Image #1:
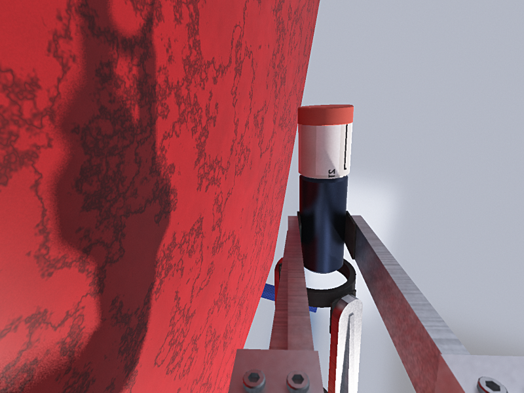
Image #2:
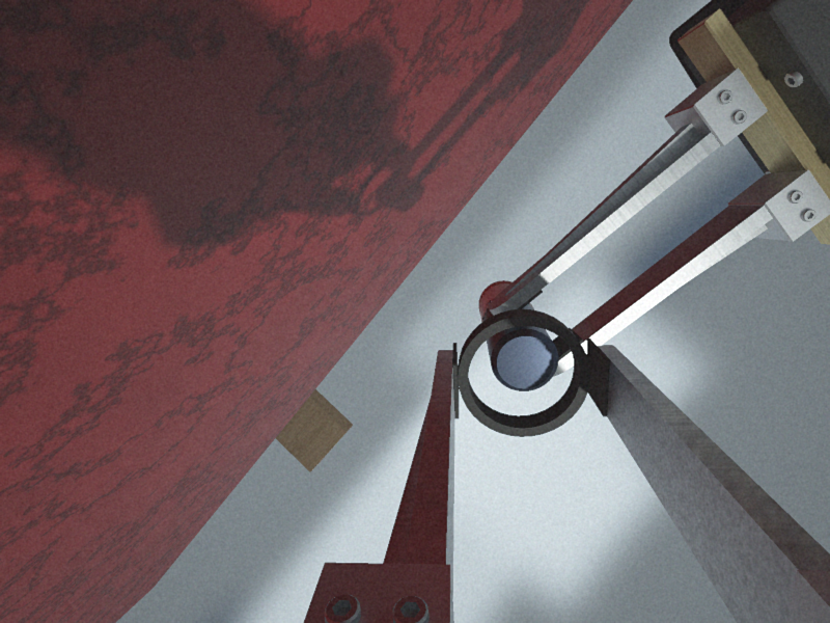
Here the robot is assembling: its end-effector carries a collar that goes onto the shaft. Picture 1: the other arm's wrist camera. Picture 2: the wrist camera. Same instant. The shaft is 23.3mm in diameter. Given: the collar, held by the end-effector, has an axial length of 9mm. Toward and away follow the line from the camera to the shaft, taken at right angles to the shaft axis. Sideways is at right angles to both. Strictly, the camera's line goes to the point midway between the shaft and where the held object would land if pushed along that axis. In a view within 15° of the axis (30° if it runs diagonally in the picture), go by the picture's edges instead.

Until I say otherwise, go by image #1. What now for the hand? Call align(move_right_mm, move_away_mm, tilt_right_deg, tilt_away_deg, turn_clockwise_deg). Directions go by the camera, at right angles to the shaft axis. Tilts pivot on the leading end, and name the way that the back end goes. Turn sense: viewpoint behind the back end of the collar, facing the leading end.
align(1.8, -1.6, 0, 0, 0)
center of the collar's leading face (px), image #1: (317, 269)
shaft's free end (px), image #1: (320, 263)
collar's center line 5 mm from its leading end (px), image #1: (317, 277)
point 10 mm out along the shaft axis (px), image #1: (320, 279)
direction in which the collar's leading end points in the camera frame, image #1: [-0.04, -0.94, -0.33]
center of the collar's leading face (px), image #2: (519, 368)
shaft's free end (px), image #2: (525, 362)
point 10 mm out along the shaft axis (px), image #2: (529, 374)
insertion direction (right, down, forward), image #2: [0.09, -0.26, 0.96]
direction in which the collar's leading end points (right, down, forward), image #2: [0.09, -0.26, 0.96]
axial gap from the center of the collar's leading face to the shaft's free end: 5 mm
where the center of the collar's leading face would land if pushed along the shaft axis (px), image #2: (518, 362)
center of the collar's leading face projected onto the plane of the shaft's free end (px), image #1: (317, 261)
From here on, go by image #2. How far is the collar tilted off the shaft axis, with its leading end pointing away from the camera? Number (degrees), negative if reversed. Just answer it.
0
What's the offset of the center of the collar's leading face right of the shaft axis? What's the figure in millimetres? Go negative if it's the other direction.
-2
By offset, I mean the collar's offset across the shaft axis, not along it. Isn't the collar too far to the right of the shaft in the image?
No
